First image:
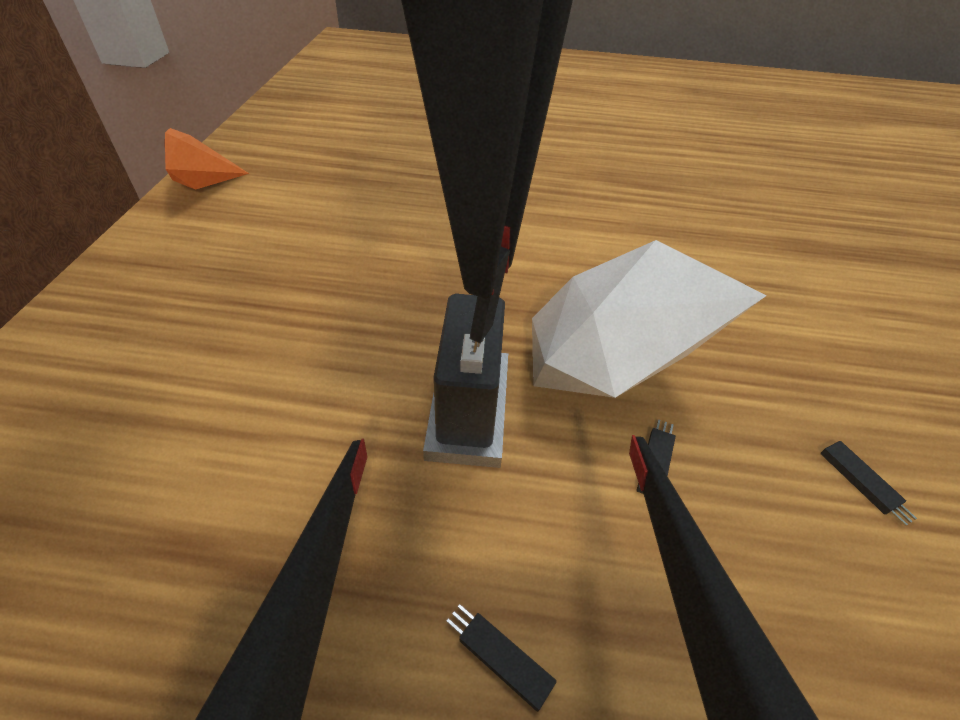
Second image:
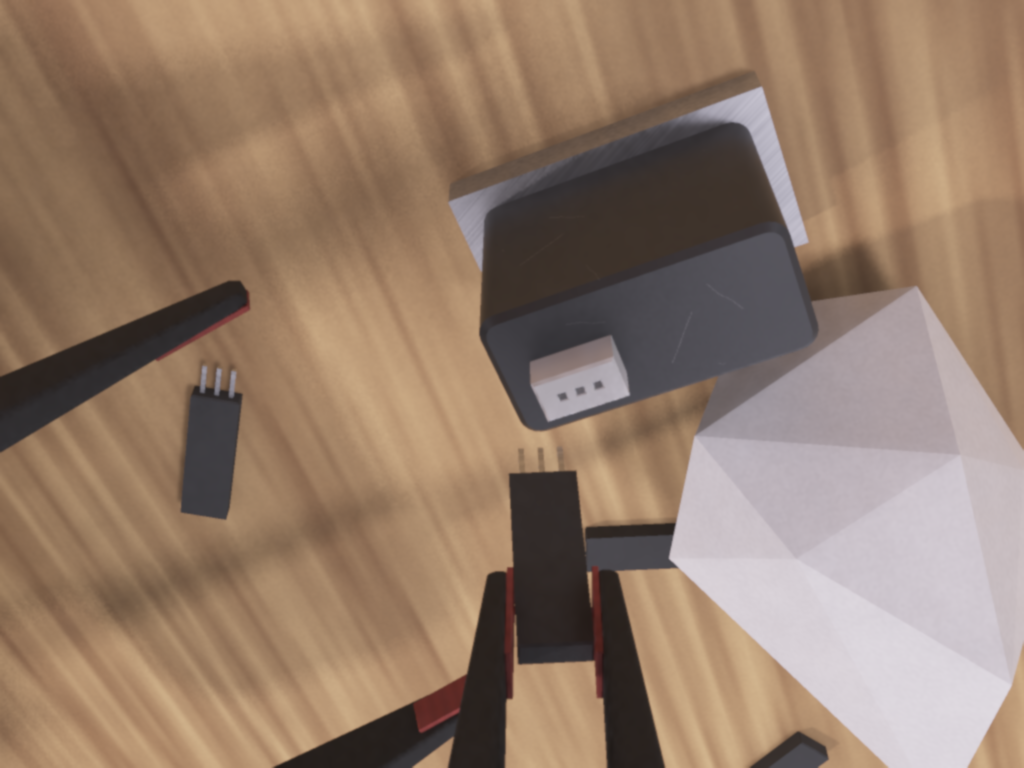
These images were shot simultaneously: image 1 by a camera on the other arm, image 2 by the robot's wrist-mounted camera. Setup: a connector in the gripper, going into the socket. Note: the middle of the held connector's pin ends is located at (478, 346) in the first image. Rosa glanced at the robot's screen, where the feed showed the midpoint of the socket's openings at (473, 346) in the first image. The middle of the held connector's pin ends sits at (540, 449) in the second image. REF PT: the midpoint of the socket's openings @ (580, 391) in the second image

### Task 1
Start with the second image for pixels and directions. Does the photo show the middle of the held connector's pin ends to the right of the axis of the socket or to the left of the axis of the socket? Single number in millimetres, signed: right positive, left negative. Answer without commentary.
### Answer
-5.7
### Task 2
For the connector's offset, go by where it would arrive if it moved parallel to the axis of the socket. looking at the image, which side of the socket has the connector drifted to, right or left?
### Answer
left
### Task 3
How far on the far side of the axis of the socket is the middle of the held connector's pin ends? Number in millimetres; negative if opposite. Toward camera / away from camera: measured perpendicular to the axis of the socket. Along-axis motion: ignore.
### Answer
3.8
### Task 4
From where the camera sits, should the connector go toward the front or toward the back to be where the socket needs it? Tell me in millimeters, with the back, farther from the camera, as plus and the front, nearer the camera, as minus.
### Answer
-3.8 mm
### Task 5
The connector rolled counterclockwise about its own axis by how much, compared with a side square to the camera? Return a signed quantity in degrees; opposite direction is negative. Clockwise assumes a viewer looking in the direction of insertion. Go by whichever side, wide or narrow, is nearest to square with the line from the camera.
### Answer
-2
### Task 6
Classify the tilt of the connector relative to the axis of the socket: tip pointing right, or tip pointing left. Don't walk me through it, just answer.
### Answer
Left
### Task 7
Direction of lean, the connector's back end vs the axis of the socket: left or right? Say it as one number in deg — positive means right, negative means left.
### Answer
2
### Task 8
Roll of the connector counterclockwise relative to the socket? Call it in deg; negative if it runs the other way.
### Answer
-20
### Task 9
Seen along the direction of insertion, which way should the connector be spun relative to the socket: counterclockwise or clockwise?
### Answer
It should be spun counterclockwise.
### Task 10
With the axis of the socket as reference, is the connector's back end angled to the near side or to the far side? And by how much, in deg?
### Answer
Far side, 6°
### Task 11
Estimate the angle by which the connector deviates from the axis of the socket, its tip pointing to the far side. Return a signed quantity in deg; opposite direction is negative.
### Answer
-6
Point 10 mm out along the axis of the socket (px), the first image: (474, 323)
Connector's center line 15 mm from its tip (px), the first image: (486, 309)
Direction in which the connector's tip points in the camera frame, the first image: [-0.14, 0.66, 0.74]
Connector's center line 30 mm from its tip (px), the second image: (554, 630)
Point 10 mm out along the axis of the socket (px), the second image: (583, 435)
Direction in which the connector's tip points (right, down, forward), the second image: [-0.03, -0.64, 0.77]
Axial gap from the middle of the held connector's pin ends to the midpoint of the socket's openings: 7.4 mm
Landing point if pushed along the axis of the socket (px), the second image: (539, 416)
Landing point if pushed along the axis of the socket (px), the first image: (477, 362)
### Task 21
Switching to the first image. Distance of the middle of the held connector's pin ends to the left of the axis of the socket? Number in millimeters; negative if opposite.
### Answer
-1.5
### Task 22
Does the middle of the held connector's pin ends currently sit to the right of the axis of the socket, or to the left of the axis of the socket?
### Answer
Right
